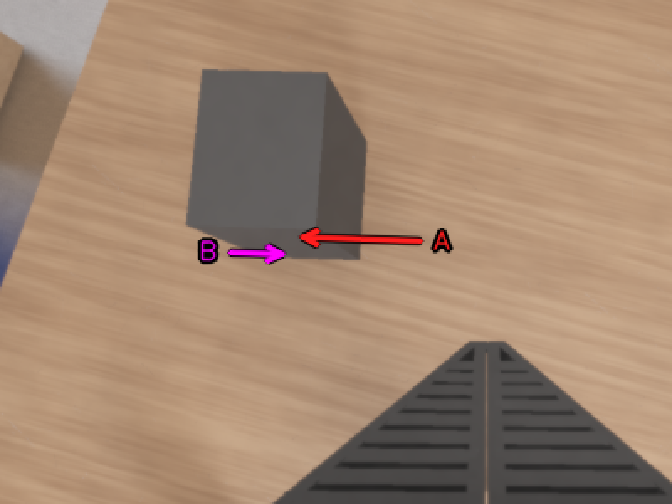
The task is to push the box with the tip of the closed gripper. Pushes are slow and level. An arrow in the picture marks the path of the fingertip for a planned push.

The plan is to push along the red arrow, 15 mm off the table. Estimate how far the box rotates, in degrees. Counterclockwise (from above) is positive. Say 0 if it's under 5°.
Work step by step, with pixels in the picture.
The push goes from [419, 240] to [303, 237].
In the picture, it goes mostly left.
The center of mass is at [291, 177]. Projected to the push's height, it's at [308, 192].
The push's line passes below the center of mass.
Pushing left, below the center of mass, turns it clockwise.
Answer: -41
